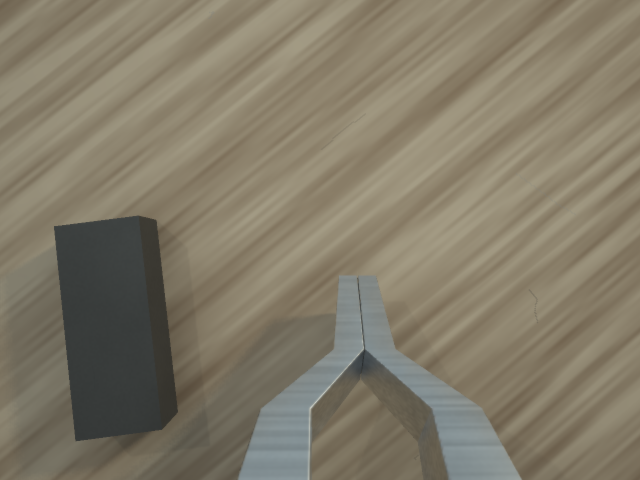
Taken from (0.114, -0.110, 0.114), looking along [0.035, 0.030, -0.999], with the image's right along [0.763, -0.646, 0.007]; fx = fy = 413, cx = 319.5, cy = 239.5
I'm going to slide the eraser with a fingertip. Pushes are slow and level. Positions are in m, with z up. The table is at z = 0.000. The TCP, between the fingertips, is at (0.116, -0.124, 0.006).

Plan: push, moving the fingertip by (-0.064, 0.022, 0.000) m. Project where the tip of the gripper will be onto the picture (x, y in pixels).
(110, 388)

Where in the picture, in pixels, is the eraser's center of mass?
(118, 323)

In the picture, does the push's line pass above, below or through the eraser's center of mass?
Below it

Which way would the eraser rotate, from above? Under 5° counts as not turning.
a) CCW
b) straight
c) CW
c
